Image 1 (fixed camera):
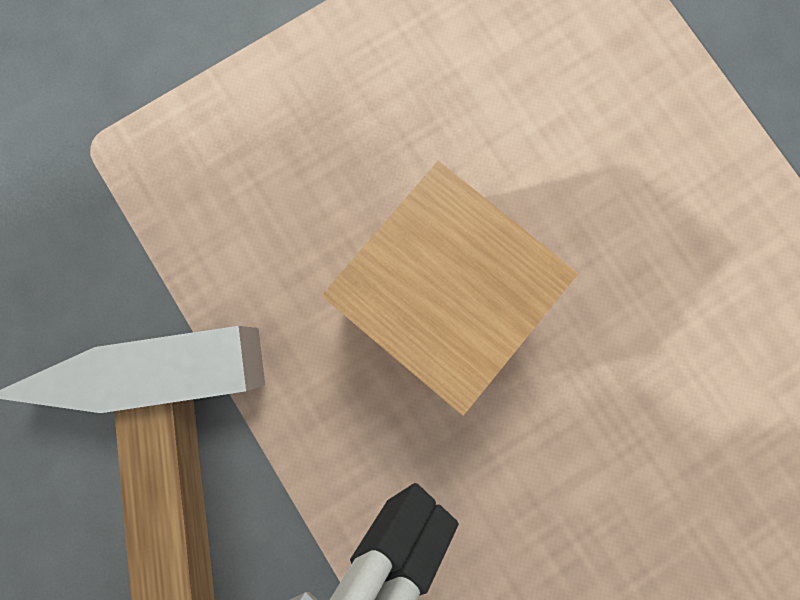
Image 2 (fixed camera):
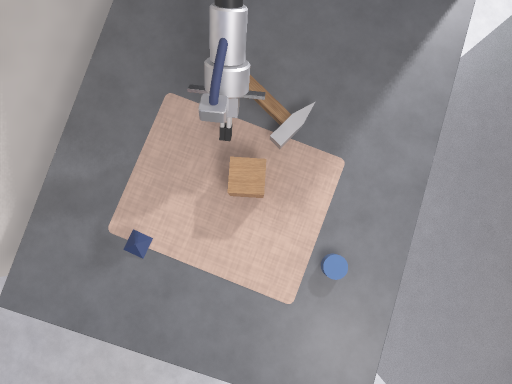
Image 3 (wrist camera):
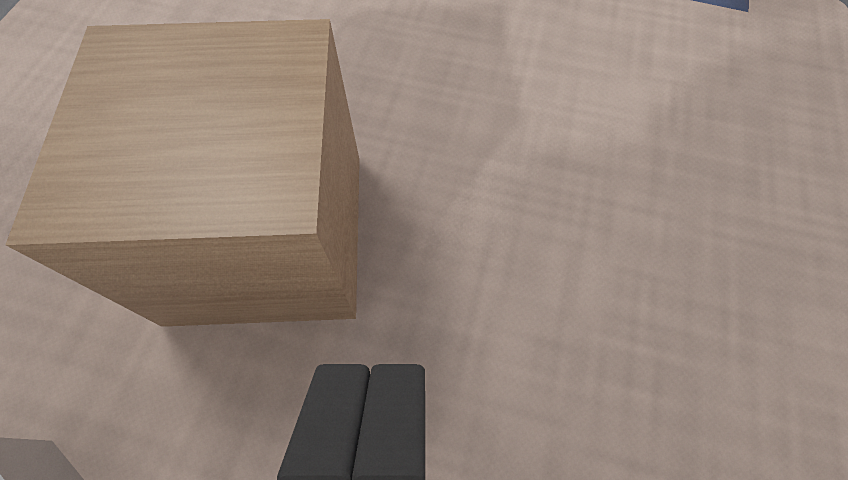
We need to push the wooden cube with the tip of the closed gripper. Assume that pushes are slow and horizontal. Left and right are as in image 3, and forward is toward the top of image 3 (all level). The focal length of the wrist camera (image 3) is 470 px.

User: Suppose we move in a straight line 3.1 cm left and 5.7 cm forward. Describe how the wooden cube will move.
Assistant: It slides, and turns counterclockwise by about 10° (seen from above).

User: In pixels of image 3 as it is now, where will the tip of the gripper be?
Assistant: (258, 167)

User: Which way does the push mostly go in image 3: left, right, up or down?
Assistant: up

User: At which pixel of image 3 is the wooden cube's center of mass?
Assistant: (236, 188)

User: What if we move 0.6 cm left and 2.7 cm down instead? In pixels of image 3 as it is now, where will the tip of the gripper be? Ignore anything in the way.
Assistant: (358, 422)

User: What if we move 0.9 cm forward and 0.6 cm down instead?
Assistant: (377, 367)
